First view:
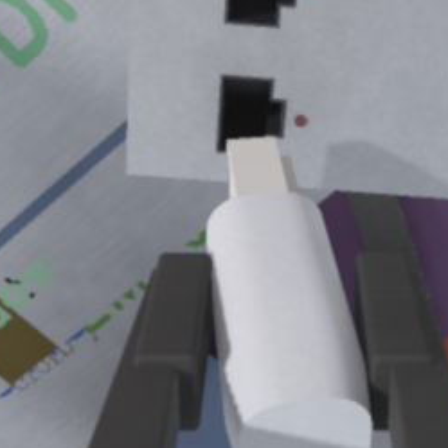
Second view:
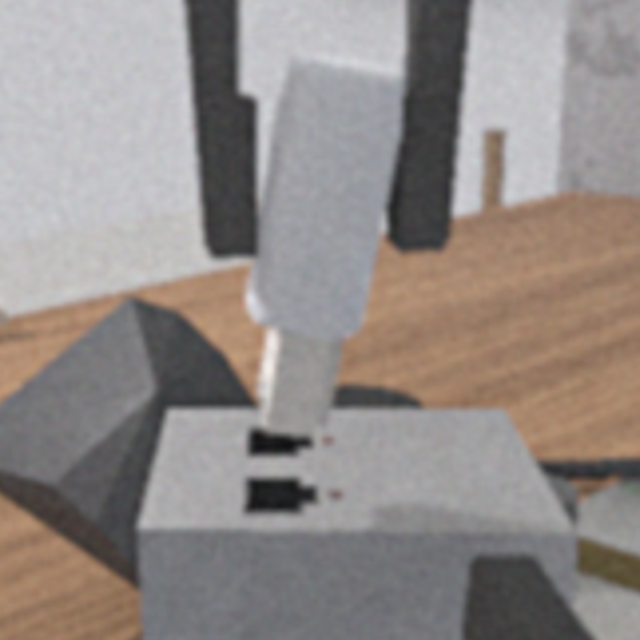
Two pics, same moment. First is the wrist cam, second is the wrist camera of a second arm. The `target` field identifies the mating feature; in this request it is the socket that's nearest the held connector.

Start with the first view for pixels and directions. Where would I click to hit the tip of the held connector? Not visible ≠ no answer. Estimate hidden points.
(251, 171)
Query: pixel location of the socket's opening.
(244, 116)
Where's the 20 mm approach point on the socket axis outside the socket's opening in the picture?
(238, 175)
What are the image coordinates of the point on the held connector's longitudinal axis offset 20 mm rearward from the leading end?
(269, 264)
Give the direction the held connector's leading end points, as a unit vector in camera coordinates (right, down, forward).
[-0.14, -0.49, 0.86]
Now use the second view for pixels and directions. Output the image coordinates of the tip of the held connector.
(284, 414)
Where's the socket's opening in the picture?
(273, 494)
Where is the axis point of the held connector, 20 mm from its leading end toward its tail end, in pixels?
(308, 278)
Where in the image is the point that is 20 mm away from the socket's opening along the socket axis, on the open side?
(272, 360)
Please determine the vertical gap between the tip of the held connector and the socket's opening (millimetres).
13.1
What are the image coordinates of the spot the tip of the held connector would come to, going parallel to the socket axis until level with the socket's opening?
(285, 503)
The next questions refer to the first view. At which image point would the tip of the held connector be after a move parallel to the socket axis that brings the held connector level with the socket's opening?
(254, 133)
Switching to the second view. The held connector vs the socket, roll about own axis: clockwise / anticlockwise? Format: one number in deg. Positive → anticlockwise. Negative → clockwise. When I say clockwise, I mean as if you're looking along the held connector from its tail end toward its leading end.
5
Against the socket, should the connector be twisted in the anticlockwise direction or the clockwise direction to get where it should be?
clockwise
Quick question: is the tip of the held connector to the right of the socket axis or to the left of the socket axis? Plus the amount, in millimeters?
1.7 mm right
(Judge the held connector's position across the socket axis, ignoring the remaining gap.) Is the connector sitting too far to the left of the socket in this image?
No
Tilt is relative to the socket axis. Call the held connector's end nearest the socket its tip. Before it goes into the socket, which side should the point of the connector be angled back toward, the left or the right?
It should be angled back toward the right.
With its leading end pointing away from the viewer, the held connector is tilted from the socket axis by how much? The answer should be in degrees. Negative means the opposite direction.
8
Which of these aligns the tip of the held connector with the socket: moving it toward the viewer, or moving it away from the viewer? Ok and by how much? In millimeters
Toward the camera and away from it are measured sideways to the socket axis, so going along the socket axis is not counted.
2.8 mm away
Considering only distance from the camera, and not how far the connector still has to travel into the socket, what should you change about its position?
Move it farther from the camera
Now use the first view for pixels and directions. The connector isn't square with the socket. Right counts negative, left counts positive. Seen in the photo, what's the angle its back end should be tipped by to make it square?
9°
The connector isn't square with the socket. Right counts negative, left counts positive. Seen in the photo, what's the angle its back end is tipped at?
-9°
